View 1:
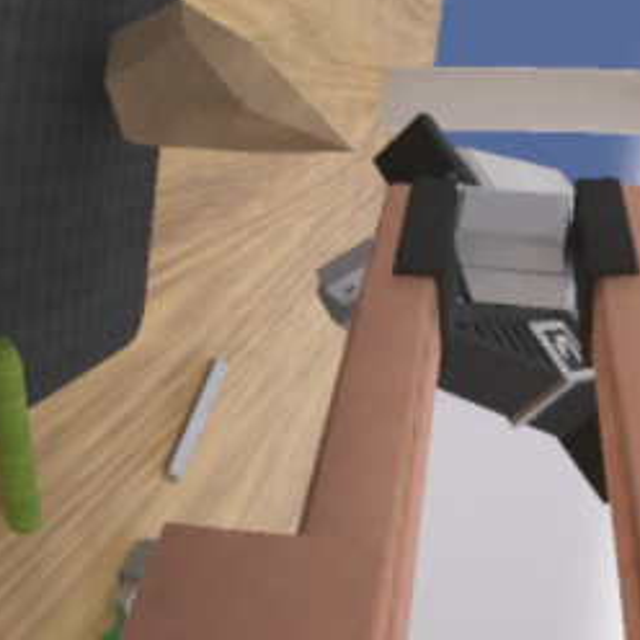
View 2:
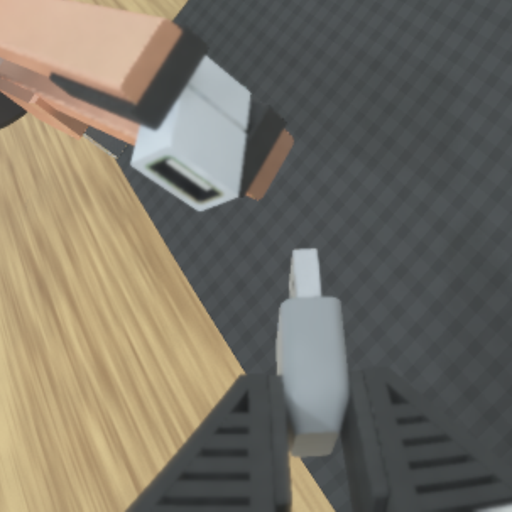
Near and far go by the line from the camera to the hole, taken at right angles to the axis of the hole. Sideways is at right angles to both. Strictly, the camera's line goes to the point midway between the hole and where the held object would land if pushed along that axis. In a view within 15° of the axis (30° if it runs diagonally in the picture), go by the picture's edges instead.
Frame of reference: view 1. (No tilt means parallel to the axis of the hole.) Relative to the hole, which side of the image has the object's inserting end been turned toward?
Left
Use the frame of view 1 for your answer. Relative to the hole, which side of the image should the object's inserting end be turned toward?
Right
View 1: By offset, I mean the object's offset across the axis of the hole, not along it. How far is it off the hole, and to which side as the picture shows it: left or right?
27 mm to the left
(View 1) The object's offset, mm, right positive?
-27 mm
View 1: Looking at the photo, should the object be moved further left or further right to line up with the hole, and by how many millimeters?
Further right, 27 mm
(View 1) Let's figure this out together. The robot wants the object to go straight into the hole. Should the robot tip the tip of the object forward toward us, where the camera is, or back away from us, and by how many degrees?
Back away from us, 8 degrees.
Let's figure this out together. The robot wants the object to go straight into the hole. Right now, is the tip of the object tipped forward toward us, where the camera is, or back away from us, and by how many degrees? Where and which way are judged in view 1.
Forward toward us, 8 degrees.
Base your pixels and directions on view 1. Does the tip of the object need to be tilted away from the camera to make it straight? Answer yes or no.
yes
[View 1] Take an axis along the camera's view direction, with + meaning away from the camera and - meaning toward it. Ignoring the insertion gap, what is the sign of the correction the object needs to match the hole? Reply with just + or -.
-
